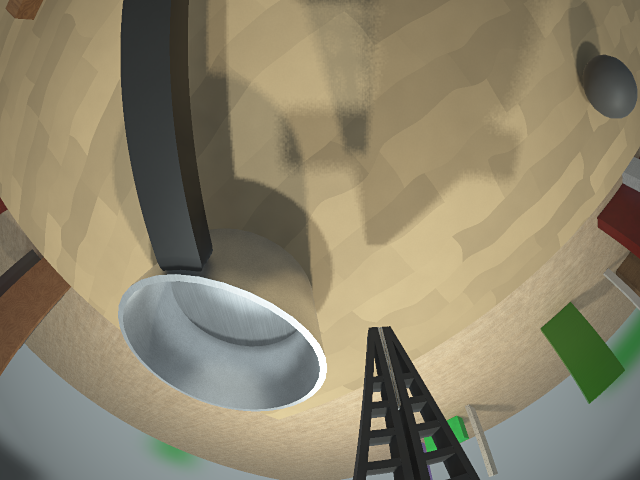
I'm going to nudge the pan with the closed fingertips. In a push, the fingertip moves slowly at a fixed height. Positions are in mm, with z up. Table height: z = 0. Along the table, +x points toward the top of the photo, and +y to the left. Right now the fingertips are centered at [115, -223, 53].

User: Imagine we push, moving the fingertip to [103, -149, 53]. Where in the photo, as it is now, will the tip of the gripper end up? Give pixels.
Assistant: [231, 345]

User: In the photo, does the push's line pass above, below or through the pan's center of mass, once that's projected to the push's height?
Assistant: Through it

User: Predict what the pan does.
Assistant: It slides along with almost no turn.

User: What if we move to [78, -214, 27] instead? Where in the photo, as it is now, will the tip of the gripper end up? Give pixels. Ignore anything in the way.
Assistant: [350, 340]

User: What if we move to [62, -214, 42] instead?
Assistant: [350, 372]
